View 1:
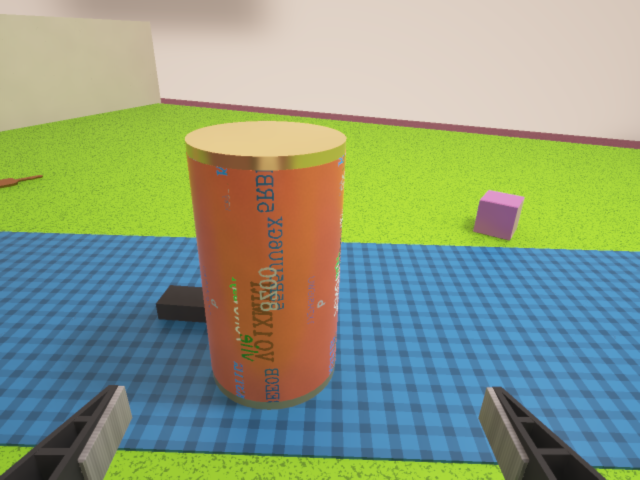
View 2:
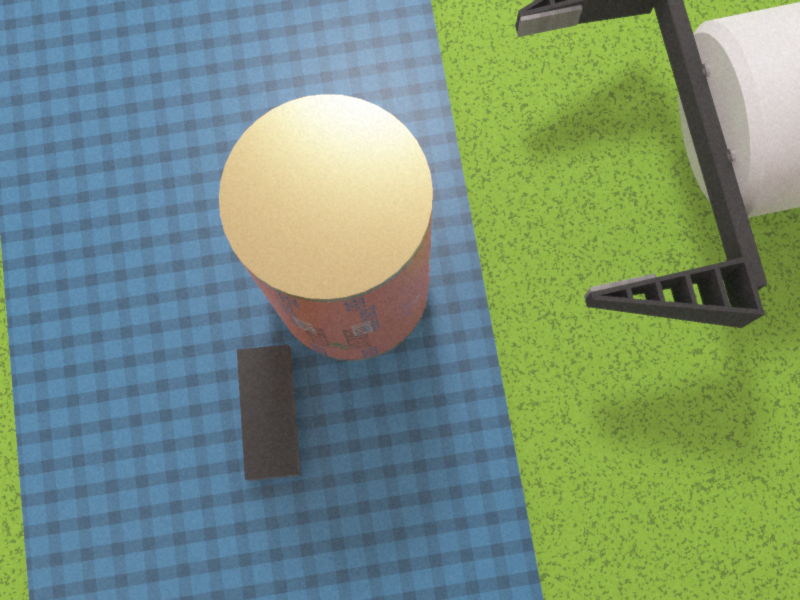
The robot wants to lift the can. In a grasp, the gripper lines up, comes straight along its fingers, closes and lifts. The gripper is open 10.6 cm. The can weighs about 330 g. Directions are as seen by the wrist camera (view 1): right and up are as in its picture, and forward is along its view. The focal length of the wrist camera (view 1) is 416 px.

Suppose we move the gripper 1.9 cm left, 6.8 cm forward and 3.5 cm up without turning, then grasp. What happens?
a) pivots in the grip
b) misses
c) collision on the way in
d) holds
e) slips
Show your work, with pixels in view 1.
Open fingertips: (155, 268) and (384, 270)
Their height above the table: 6.2 cm
Way in: clear.
The fingers overlap it by 2.6 cm from their tips.
Width at the pads: 6.3 cm
Once gripped, the pads press on it about 15° from head-on.
Weight: about 330 g
Center of mass: (271, 263)
The pads can hold that.
Answer: d

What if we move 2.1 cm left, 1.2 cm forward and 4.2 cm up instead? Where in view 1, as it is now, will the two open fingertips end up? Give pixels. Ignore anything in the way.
(80, 259) and (404, 263)

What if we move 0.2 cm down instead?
(129, 408) and (481, 409)

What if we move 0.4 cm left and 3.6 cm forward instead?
(160, 364) and (434, 366)

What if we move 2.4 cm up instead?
(129, 319) and (481, 322)

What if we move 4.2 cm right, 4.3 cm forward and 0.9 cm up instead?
(283, 336) and (543, 338)

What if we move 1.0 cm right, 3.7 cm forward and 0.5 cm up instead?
(199, 352) and (471, 354)

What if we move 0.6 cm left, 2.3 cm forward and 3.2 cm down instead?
(141, 467) and (439, 467)
